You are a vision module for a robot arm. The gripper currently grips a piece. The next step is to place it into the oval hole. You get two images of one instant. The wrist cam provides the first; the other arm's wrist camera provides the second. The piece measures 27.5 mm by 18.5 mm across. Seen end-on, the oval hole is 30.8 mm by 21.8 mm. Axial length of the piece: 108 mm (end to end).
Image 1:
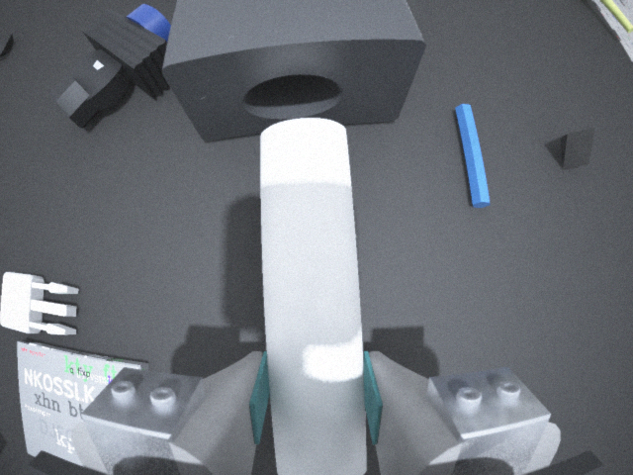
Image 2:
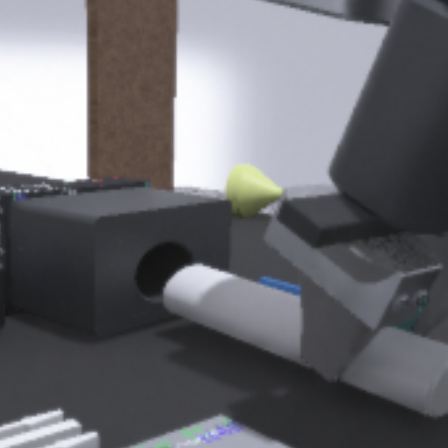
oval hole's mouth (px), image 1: (292, 98)
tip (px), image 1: (302, 130)
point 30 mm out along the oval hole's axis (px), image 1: (301, 182)
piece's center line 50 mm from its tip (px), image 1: (311, 289)
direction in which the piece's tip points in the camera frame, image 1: [-0.06, -0.98, 0.17]
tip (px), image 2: (187, 288)
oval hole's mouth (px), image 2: (165, 271)
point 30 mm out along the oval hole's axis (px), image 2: (226, 286)
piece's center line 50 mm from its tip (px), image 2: (291, 326)
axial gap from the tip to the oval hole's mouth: 9.6 mm
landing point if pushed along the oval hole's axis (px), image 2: (169, 284)
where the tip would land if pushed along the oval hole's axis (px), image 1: (300, 107)

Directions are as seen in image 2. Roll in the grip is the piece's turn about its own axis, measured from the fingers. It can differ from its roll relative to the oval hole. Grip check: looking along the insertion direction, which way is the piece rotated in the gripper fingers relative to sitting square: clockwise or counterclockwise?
Counterclockwise

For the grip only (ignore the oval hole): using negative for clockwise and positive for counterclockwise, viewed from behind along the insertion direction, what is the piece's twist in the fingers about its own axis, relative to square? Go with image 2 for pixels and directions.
3.7°

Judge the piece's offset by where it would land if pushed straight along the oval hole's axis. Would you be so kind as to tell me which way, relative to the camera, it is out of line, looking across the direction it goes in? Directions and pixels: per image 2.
Away from the camera

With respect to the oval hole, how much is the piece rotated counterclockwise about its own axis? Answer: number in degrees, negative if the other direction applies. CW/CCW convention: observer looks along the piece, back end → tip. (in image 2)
4.0

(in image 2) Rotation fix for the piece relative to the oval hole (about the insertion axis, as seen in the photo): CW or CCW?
CW

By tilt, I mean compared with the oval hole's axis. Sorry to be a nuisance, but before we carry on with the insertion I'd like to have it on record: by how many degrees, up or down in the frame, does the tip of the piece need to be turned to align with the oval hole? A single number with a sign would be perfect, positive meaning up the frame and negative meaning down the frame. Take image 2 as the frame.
-4.0°

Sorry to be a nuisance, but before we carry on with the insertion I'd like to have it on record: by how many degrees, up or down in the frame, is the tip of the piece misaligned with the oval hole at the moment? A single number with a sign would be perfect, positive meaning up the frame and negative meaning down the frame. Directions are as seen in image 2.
+4.0°

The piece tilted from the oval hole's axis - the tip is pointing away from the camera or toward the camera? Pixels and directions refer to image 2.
away

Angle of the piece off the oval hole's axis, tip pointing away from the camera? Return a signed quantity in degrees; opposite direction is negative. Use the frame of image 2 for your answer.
2.3

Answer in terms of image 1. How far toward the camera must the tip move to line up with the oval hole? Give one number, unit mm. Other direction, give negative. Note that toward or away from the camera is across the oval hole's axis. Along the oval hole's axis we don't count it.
5.3

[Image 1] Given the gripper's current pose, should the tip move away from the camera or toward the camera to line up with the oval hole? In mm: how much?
toward, 5.3 mm

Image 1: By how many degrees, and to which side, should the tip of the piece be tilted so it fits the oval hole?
3.5° to the left

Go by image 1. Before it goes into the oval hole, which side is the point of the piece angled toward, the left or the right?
It's angled toward the right.
